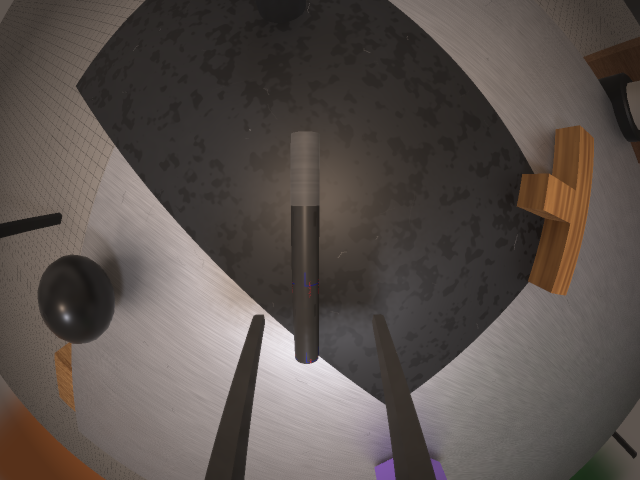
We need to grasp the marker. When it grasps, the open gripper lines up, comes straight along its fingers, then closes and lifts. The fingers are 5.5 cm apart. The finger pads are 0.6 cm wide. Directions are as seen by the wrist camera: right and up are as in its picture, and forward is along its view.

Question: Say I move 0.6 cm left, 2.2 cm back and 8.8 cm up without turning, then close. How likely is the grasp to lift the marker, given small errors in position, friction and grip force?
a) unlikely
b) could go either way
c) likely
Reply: a

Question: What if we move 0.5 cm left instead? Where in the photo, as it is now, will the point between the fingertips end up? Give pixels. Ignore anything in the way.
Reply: (308, 318)
